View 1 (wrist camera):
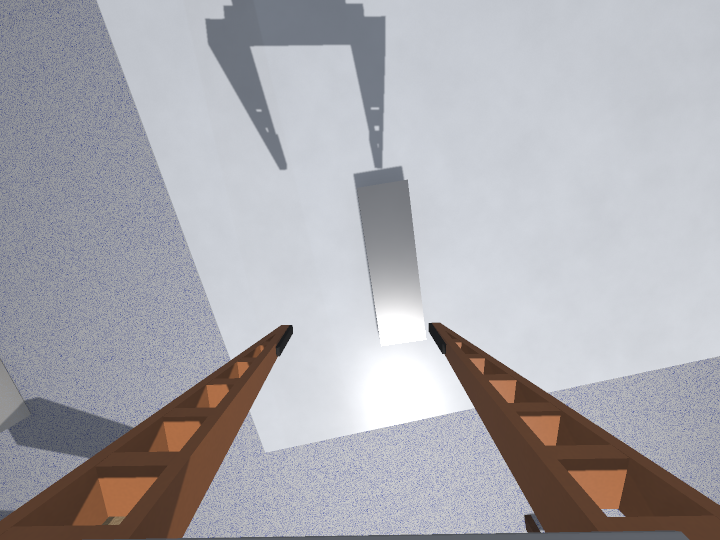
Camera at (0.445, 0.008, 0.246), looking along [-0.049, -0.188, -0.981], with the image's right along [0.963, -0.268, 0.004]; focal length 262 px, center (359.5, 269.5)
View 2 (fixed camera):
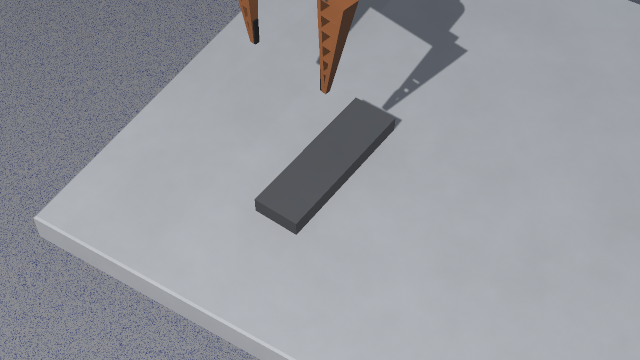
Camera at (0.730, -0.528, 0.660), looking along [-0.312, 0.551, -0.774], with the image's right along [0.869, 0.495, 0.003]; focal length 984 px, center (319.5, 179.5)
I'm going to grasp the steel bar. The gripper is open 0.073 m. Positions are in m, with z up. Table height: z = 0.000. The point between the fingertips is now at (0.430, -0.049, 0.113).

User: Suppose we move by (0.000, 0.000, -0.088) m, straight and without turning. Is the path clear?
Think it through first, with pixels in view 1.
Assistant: Path of the gripper's tip: (360, 327) to (360, 286)
Height above the table: 0.113 m to 0.025 m
Nothing is in the way.
Answer: Yes.

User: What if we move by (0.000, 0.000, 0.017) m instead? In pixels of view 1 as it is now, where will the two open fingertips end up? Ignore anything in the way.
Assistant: (284, 343) and (437, 341)

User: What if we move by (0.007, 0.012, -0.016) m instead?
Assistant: (304, 295) and (428, 293)
